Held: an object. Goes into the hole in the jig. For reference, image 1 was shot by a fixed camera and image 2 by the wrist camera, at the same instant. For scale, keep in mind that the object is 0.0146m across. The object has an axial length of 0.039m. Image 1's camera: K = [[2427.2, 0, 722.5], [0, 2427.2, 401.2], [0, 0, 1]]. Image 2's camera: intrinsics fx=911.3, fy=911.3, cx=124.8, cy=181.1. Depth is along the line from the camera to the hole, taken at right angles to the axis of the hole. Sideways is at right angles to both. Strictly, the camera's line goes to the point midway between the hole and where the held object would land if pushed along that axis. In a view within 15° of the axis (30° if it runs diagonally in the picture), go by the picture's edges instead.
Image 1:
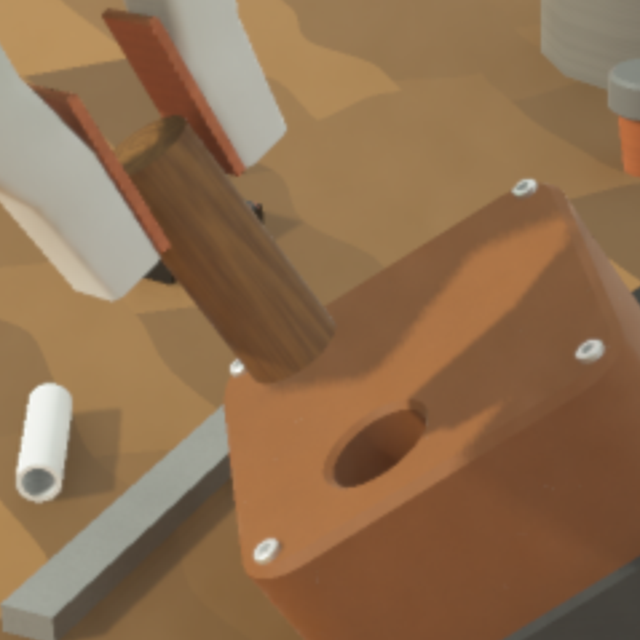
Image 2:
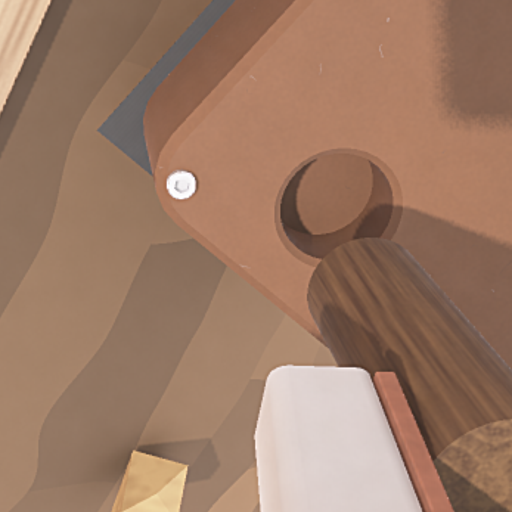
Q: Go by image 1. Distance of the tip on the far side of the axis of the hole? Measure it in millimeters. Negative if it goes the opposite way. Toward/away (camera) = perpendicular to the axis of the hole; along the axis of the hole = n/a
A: -3

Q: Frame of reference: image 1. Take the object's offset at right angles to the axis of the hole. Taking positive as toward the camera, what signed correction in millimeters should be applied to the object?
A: -3 mm

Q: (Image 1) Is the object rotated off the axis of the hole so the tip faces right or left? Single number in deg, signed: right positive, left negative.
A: -1
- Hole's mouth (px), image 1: (375, 443)
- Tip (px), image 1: (293, 349)
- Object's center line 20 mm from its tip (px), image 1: (216, 248)
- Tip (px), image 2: (364, 291)
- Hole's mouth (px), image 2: (338, 210)
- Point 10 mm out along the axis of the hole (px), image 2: (357, 236)
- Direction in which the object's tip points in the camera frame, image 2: [-0.06, -0.33, 0.94]
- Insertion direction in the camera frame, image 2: [-0.04, -0.32, 0.95]
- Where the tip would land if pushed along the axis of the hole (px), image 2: (321, 225)
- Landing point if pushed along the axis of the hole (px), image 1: (376, 454)
